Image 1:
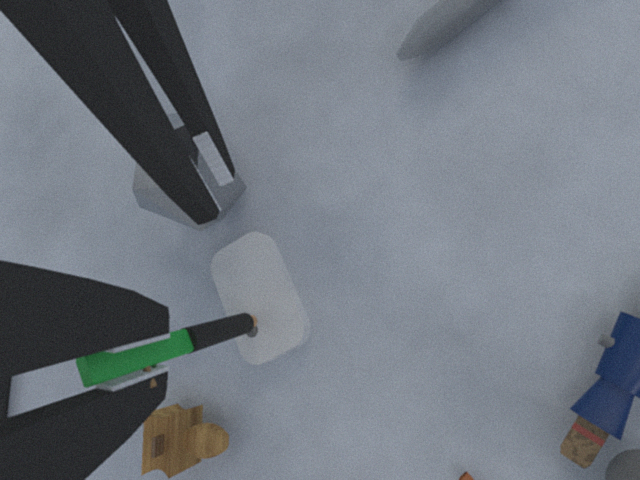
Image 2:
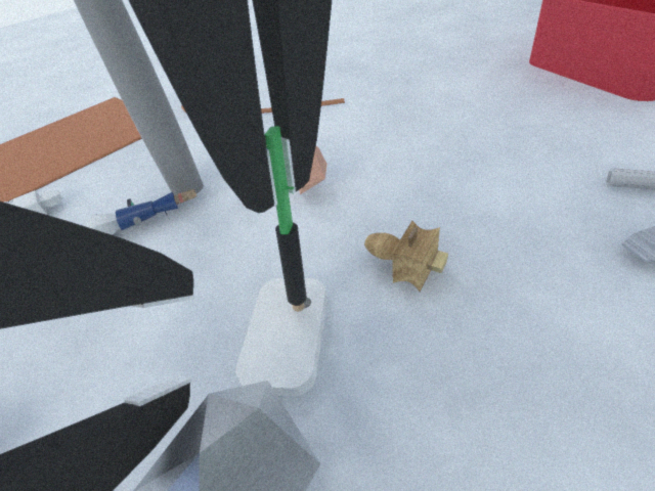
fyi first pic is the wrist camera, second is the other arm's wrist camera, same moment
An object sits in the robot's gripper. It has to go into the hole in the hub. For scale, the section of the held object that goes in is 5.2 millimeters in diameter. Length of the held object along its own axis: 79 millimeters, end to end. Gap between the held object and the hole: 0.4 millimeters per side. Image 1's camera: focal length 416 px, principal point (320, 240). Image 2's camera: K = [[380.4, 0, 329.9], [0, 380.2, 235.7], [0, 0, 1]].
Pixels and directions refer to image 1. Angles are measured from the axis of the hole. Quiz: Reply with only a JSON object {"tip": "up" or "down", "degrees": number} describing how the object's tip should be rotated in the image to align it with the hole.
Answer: {"tip": "down", "degrees": 8}

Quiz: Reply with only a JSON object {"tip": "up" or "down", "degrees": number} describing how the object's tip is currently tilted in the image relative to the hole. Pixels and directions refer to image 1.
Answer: {"tip": "up", "degrees": 8}

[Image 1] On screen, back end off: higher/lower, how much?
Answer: Lower, 8°

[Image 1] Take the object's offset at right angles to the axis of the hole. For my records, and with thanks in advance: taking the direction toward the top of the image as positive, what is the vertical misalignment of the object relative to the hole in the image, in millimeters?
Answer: +3.8 mm

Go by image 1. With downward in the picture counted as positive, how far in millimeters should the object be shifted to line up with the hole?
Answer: +3.8 mm
